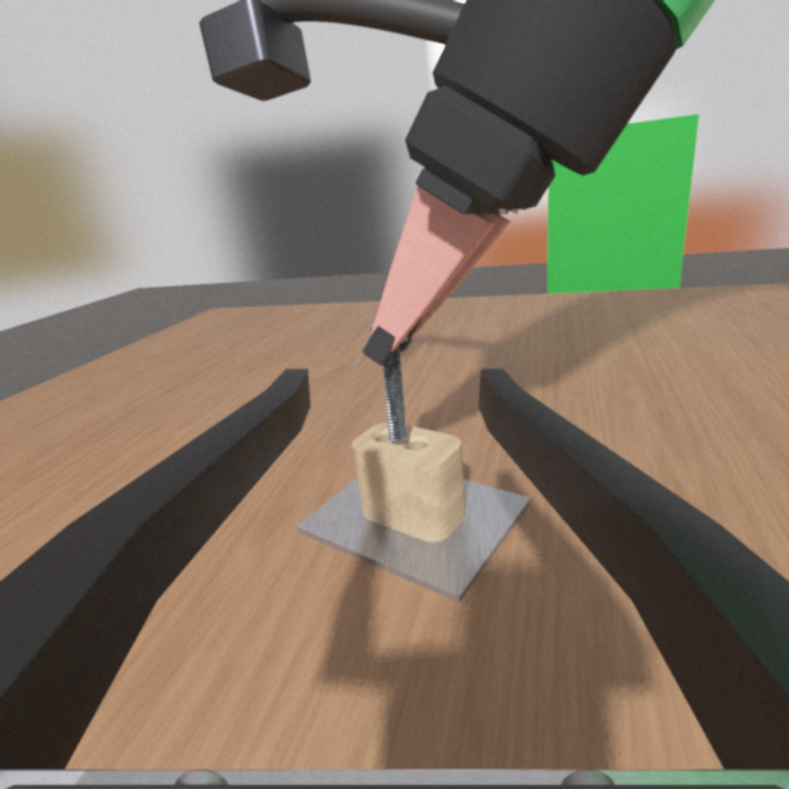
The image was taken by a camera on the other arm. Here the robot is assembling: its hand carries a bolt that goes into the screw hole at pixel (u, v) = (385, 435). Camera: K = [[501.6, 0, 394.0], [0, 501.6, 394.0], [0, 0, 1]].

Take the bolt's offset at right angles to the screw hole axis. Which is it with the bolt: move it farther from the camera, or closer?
Move it farther from the camera, 11.2 mm.
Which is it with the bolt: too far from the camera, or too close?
Too close to the camera, 11.2 mm.
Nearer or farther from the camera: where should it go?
farther
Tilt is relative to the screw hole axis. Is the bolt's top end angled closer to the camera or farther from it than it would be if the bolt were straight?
It's angled farther from the camera.
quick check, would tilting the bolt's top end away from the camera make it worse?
yes
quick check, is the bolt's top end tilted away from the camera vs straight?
yes
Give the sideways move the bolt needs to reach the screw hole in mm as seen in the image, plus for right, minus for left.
-6.3 mm
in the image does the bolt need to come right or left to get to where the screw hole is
left
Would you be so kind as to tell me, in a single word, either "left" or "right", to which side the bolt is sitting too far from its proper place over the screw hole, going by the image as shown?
right
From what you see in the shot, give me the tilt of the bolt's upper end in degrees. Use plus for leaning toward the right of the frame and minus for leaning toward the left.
2°
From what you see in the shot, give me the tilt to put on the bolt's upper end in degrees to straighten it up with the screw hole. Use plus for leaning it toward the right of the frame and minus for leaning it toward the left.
-2°
